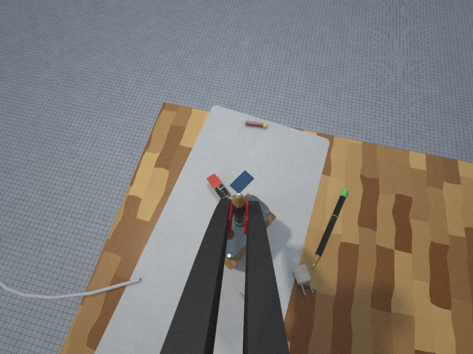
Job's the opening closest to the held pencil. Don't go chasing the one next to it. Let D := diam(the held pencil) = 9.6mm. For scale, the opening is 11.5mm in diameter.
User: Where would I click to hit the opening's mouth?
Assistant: (240, 221)

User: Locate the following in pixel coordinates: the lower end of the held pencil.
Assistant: (239, 221)

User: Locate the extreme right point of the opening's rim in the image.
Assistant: (245, 221)

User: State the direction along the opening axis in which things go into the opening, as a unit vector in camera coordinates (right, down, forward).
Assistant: [0.01, 0.34, 0.94]

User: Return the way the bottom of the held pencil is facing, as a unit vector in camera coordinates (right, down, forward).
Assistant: [0.01, 0.28, 0.96]

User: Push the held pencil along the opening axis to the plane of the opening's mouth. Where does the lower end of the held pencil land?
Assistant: (239, 221)

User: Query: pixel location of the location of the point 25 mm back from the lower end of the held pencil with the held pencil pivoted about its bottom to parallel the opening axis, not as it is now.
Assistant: (239, 216)

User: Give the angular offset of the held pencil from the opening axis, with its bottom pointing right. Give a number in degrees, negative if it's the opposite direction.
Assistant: 0

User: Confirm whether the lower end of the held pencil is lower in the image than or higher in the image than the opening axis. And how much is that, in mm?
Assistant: 0.5 mm higher

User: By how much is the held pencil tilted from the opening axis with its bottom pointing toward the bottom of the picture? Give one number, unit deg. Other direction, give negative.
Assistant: -4

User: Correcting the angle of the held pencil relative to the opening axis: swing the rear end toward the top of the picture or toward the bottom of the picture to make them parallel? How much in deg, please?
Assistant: 4° up
